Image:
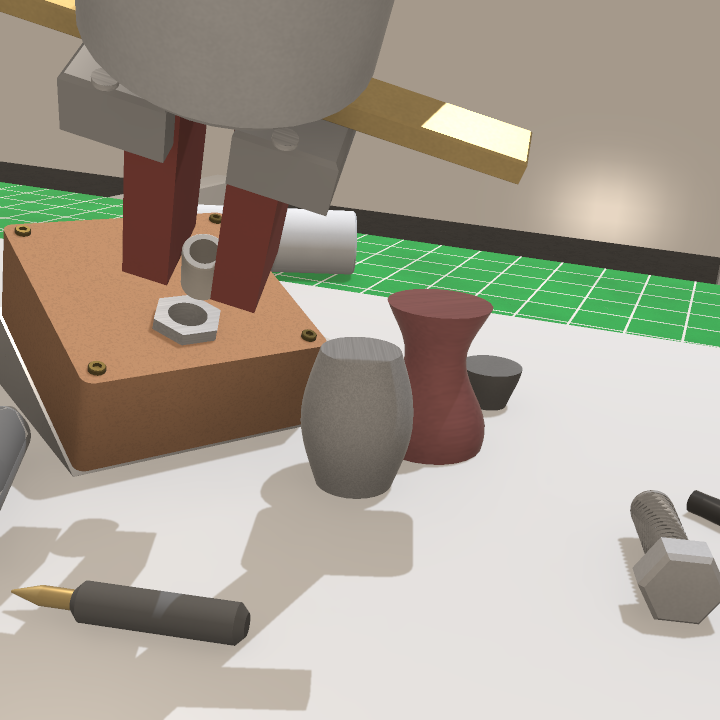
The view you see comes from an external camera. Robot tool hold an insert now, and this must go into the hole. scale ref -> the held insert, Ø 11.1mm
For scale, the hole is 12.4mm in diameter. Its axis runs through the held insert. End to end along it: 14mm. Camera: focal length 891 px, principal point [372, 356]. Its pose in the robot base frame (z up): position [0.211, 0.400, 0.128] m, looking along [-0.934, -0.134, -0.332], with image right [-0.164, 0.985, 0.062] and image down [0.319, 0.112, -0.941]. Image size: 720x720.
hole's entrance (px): [188, 314]
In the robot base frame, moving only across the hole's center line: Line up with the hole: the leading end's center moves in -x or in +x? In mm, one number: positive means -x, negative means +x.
+28.8
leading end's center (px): [202, 282]
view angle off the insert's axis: 32.5 degrees
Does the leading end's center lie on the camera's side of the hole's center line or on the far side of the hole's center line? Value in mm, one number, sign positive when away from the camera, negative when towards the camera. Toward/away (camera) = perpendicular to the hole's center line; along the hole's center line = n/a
-32.0
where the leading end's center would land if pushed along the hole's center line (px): [184, 379]
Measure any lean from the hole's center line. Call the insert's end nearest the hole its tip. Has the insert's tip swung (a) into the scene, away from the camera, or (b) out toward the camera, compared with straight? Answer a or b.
a
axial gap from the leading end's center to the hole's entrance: 33.6 mm
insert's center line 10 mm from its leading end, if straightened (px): [207, 250]
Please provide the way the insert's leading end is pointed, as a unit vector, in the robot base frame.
[-0.62, -0.26, -0.74]
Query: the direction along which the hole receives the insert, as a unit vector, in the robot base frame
[-0.25, -0.24, -0.94]
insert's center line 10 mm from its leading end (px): [203, 261]
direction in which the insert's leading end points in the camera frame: [-0.20, 0.47, 0.86]
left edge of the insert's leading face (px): [180, 279]
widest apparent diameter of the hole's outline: 40 px
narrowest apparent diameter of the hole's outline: 23 px
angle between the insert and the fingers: 7.3 degrees
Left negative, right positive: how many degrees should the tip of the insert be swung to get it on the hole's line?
-3.3°
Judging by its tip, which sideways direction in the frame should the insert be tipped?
Left
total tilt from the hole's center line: 24.6 degrees
